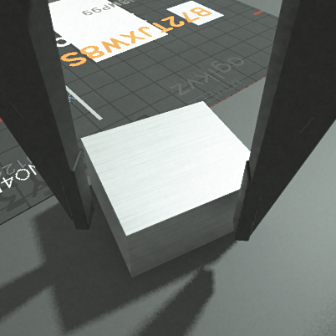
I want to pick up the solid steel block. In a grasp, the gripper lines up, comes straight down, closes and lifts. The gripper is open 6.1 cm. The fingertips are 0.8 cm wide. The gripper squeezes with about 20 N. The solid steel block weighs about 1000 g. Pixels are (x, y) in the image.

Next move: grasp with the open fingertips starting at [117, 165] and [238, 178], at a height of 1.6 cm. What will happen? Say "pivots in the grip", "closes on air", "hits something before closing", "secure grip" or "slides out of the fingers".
hits something before closing
